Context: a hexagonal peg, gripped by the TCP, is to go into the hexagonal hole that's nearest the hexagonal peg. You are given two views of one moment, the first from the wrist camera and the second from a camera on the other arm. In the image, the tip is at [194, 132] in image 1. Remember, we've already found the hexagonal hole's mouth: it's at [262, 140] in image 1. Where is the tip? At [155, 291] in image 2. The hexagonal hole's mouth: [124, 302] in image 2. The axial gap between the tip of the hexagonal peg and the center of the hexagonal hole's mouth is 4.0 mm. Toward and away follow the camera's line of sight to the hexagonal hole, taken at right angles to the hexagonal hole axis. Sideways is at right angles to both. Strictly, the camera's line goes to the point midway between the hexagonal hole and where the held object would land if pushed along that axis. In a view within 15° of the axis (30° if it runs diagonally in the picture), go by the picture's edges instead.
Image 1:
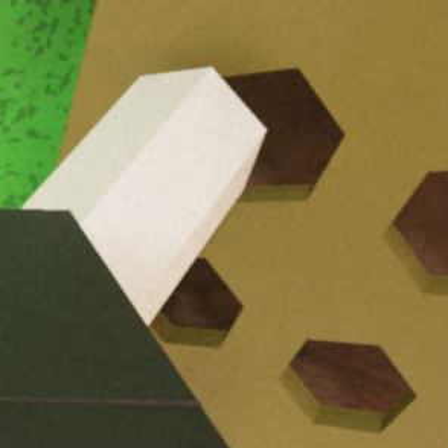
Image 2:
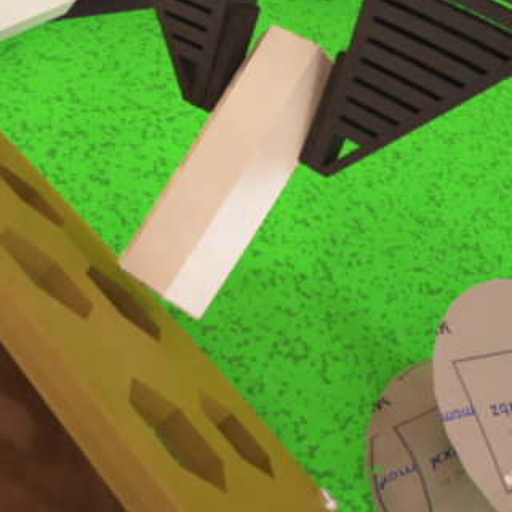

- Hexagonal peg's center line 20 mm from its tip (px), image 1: [116, 230]
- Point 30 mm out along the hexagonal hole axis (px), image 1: [174, 262]
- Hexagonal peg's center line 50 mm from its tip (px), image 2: [296, 67]
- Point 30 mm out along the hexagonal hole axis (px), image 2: [243, 176]
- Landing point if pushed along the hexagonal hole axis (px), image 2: [140, 307]
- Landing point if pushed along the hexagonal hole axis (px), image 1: [205, 119]
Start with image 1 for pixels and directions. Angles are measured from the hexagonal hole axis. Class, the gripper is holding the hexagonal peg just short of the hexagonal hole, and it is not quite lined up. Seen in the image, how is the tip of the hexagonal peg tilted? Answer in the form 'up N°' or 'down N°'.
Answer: up 12°
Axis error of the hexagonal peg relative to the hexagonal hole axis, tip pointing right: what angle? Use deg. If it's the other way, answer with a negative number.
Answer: 4
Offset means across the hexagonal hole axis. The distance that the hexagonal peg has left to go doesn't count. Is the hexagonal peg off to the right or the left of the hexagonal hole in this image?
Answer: The left
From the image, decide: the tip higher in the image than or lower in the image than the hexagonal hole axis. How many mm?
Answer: Higher, 1 mm
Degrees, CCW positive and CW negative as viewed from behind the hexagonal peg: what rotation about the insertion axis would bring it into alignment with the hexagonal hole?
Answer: -3°
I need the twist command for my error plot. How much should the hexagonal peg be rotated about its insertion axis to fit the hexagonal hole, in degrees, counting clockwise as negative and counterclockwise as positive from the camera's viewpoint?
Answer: -3°
